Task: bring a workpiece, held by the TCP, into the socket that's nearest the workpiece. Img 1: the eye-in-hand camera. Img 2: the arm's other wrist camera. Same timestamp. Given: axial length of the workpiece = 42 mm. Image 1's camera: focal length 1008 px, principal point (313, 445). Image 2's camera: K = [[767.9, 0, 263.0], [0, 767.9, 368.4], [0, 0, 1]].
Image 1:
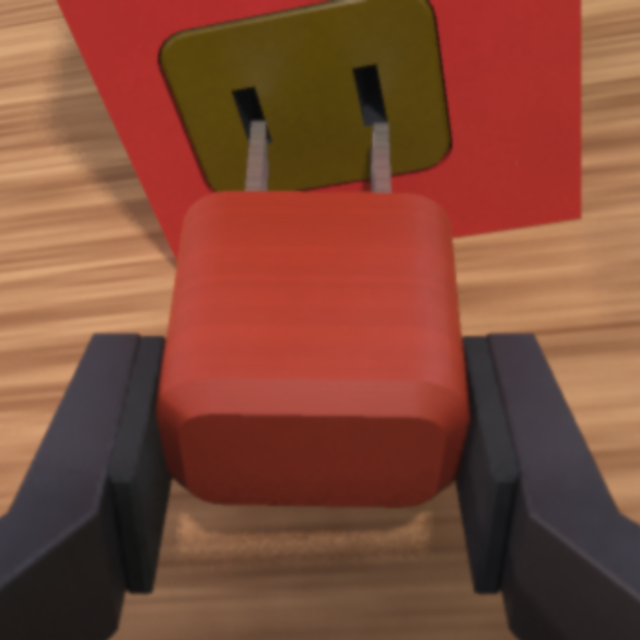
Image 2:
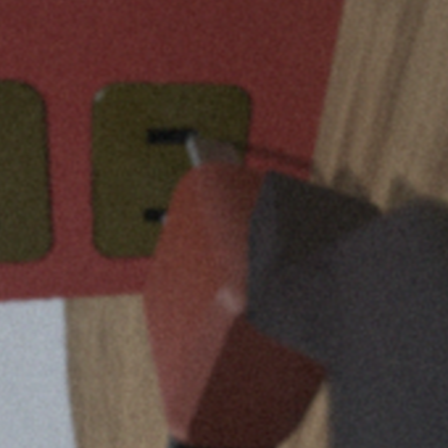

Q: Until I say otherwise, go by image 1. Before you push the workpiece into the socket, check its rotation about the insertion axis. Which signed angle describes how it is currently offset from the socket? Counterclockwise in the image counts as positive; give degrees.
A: -12.4°
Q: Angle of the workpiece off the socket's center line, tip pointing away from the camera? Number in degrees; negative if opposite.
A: 2.2
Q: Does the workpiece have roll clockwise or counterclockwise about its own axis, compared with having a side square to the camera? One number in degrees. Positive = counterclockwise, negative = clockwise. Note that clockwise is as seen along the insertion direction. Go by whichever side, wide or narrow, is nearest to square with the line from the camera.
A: 0.8
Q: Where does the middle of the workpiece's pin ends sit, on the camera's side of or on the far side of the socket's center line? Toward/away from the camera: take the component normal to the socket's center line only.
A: far side
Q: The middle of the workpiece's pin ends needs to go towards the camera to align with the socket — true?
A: yes
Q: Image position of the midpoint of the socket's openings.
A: (310, 106)
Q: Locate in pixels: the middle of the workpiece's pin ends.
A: (319, 145)
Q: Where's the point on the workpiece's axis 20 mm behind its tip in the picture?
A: (316, 277)
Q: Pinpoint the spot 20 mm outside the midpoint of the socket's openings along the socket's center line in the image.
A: (308, 242)
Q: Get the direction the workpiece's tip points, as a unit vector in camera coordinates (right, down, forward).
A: [0.02, -0.80, 0.60]
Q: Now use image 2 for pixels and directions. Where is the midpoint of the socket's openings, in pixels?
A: (170, 177)
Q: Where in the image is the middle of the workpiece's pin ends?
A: (196, 183)
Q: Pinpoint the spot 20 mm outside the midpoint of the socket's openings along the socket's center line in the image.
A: (200, 256)
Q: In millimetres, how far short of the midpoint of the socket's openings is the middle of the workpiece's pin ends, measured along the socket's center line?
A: 2 mm
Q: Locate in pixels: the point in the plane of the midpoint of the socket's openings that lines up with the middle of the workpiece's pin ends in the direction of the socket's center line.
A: (193, 175)
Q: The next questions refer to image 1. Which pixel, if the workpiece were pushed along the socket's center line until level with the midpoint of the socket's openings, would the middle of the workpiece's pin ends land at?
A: (319, 132)
